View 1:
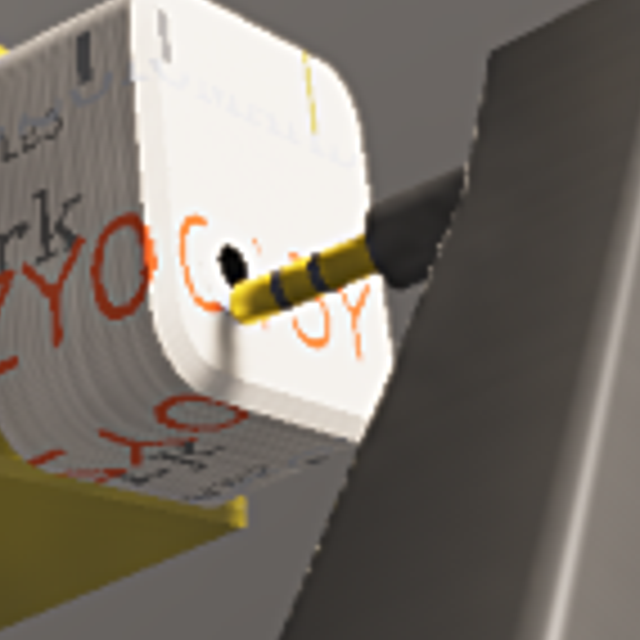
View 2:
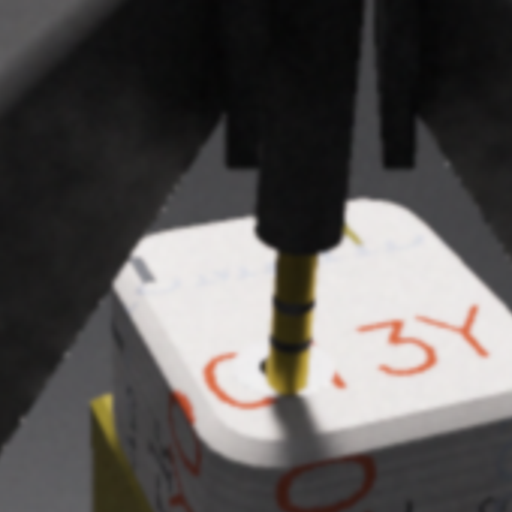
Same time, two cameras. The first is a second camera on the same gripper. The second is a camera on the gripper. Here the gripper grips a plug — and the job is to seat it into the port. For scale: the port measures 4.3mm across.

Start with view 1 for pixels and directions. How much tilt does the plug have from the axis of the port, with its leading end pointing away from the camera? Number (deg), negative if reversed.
-1.6
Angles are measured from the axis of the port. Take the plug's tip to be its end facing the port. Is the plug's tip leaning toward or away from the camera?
It's leaning toward the camera.
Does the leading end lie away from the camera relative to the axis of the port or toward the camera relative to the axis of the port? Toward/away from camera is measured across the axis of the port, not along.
toward
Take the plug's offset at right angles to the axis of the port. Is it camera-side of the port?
Yes.
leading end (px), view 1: [238, 308]
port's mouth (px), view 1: [233, 268]
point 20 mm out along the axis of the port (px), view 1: [438, 173]
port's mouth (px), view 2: [283, 367]
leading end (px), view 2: [286, 387]
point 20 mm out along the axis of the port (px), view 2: [289, 150]
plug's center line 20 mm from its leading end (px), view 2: [304, 163]
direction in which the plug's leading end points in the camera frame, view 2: [-0.08, 0.94, 0.33]
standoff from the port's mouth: 1.1 mm
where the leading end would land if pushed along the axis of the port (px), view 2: [286, 398]
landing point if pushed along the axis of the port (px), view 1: [227, 313]
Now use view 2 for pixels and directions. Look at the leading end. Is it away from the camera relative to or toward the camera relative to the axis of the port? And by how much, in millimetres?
toward, 4.4 mm
